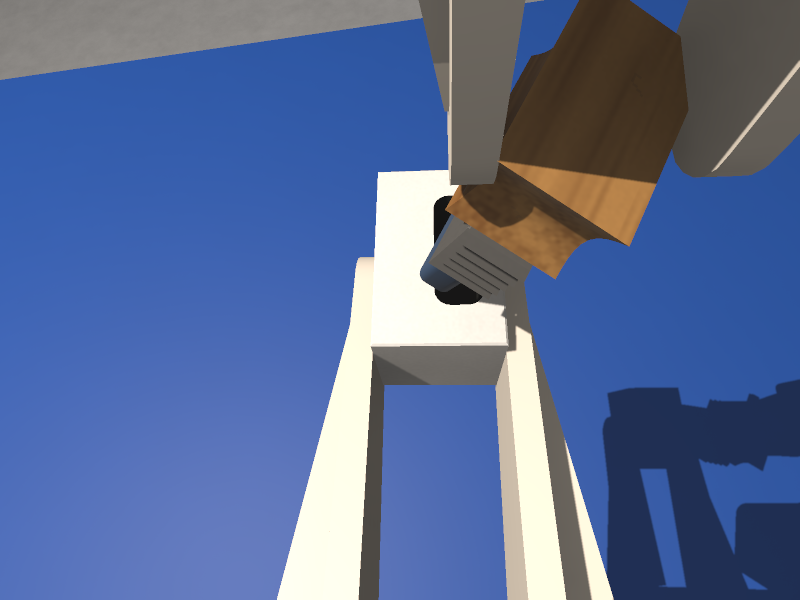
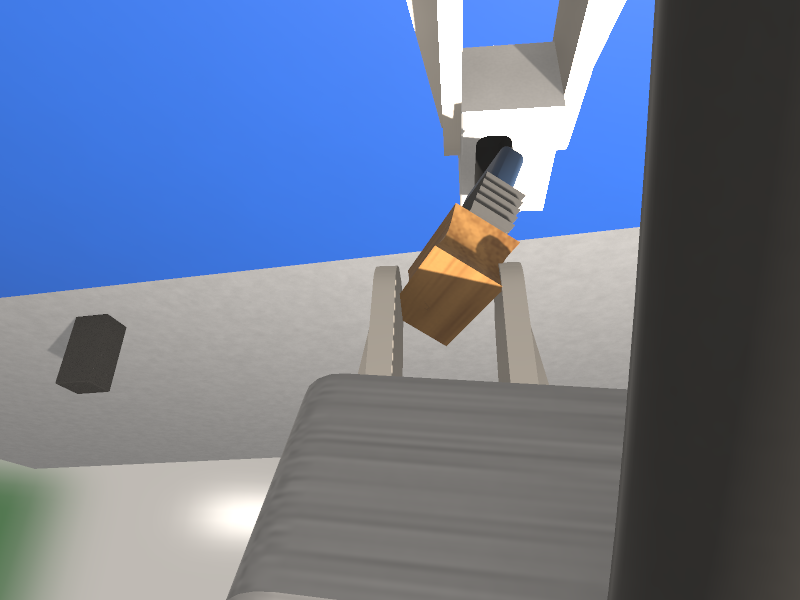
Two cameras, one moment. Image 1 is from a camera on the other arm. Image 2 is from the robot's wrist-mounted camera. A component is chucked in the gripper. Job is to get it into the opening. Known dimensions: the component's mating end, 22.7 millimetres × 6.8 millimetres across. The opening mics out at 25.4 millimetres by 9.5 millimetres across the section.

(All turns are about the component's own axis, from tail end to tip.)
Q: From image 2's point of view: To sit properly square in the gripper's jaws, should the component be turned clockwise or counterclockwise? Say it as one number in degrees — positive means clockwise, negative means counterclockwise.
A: -29

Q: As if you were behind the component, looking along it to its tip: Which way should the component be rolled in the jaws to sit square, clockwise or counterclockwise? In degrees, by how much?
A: 29° counterclockwise

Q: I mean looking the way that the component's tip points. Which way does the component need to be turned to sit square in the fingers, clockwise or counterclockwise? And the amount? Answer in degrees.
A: 29° counterclockwise

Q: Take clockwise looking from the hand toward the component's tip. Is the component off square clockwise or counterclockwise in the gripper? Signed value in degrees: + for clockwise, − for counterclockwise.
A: 29
